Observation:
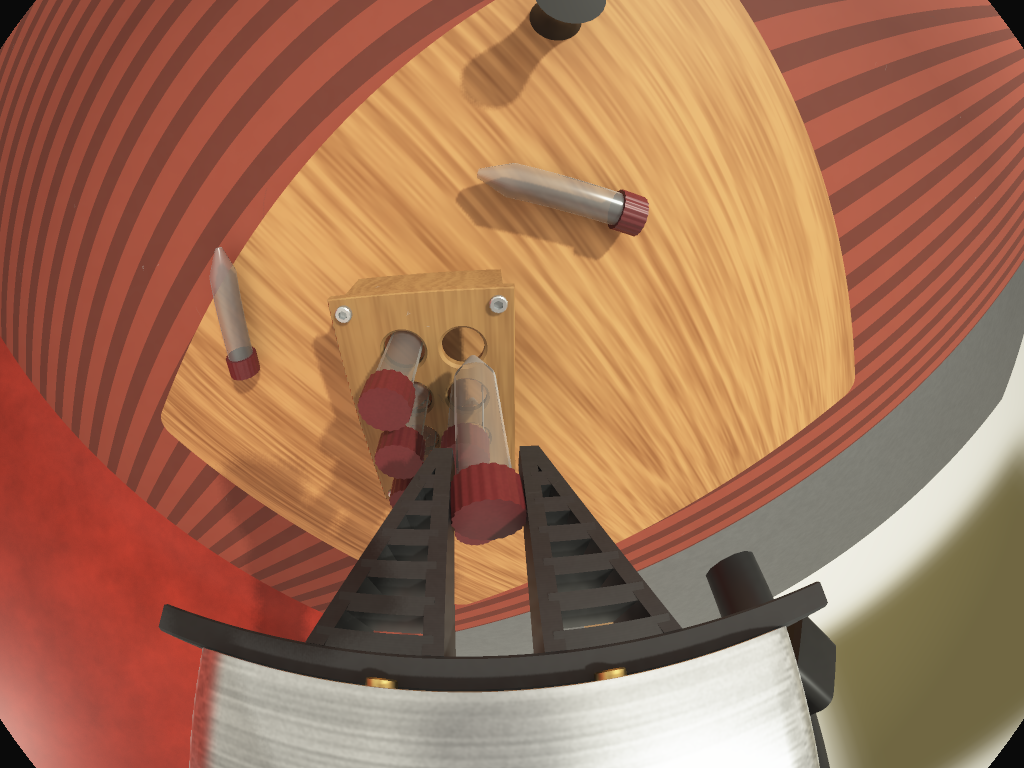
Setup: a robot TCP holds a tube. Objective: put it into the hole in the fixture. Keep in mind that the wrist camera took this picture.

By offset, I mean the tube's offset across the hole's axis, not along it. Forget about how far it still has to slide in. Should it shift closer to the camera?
No

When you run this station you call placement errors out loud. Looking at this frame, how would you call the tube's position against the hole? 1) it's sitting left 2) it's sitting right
2

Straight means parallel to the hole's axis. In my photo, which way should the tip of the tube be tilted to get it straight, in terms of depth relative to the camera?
Away from the camera

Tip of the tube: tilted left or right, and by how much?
Left by 4°

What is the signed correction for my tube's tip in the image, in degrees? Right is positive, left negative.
4°
